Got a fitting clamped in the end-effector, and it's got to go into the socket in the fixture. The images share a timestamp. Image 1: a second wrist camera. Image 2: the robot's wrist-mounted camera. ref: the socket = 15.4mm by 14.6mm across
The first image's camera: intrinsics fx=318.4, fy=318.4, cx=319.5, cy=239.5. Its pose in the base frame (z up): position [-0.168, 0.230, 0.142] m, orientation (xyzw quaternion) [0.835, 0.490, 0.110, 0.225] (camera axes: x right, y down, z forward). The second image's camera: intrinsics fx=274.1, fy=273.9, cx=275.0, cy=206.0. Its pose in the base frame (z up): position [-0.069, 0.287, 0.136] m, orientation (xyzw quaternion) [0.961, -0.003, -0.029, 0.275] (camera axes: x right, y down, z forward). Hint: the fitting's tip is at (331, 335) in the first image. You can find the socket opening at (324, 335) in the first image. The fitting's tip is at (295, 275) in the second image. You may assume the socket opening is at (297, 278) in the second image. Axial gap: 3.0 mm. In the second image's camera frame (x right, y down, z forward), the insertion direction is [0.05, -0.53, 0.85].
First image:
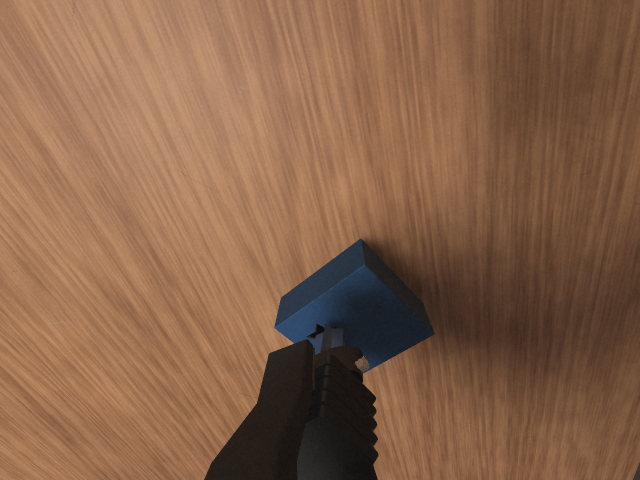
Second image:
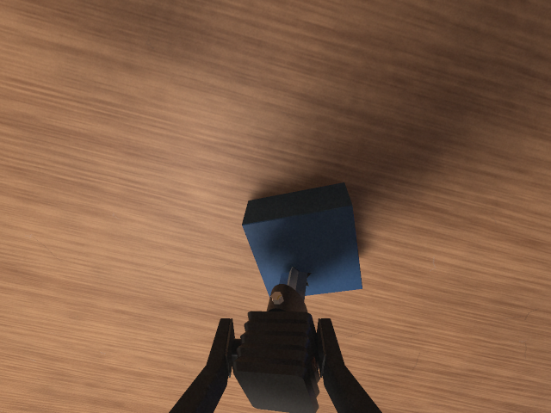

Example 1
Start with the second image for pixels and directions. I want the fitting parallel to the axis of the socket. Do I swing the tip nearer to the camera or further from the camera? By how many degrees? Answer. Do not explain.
1 degree further
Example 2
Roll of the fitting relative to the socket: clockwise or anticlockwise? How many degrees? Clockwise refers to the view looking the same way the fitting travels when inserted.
1 degree clockwise
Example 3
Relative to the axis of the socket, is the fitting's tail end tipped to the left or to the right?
left
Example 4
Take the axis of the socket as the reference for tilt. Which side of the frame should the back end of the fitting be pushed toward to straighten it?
Right
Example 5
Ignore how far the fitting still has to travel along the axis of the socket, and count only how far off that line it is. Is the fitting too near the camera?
Yes
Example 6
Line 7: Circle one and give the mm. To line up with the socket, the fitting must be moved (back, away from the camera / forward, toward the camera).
Back, away from the camera, 5.2 mm
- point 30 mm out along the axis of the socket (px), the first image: (322, 388)
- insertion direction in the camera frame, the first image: [0.04, -0.48, 0.87]
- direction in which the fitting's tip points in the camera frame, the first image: [0.13, -0.39, 0.91]
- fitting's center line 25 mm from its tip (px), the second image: (288, 315)
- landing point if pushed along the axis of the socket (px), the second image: (295, 271)
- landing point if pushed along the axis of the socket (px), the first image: (331, 330)
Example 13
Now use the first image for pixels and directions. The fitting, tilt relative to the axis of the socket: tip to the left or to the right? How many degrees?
5 degrees right
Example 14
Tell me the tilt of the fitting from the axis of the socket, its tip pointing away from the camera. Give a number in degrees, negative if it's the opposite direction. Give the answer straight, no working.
6
